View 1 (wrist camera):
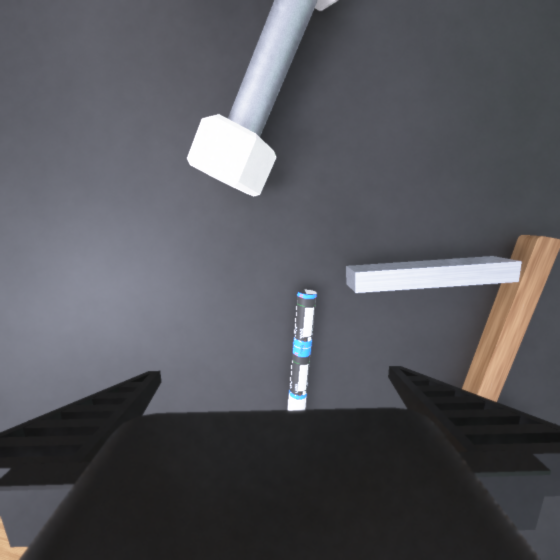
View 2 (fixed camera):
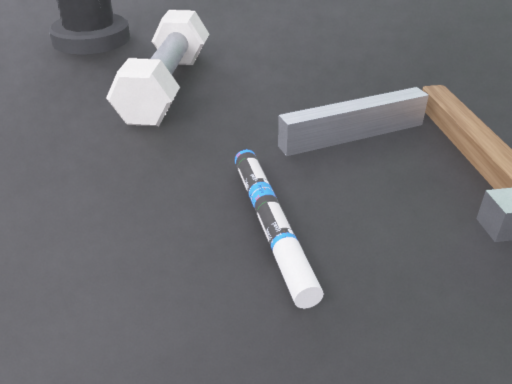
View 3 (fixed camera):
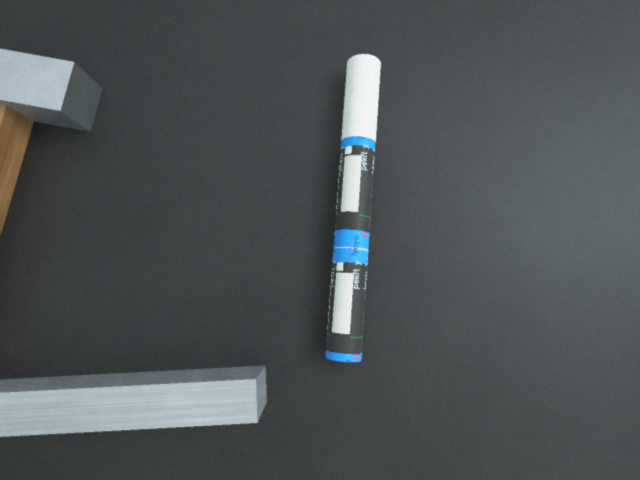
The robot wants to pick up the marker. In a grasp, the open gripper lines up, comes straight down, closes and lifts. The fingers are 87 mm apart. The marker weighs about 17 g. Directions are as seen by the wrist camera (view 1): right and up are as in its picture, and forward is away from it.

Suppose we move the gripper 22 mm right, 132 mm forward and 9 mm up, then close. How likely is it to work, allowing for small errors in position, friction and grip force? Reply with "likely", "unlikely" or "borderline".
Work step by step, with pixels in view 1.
Open fingertips: (253, 311) and (353, 310)
Their height above the table: 8 mm
Way in: clear.
The fingers overlap it by 8 mm from their tips.
Width at the pads: 15 mm
Once gripped, the pads press on it about 5° from head-on.
Weight: about 17 g
Center of mass: (300, 366), 53 mm horizontally from the middle of where it's gripped
The pads can hold that.
Answer: likely
